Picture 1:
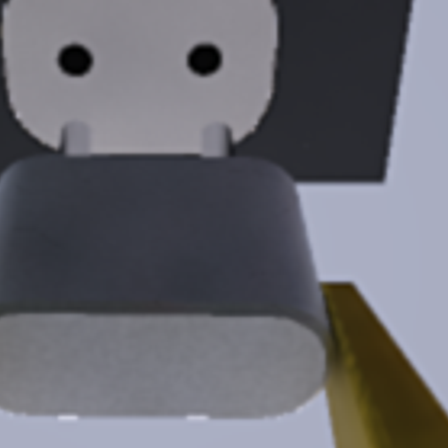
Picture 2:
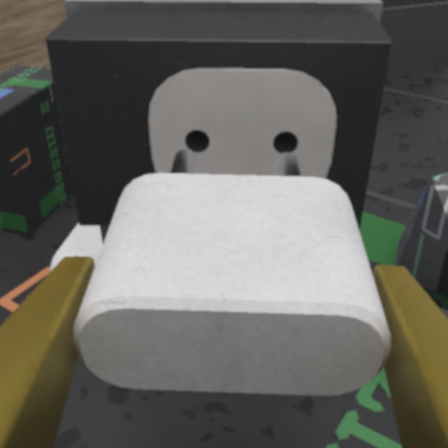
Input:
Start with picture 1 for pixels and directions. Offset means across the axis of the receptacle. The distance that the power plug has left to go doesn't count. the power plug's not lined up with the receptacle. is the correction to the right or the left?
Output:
to the left

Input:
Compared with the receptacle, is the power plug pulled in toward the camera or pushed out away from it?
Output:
Pushed out
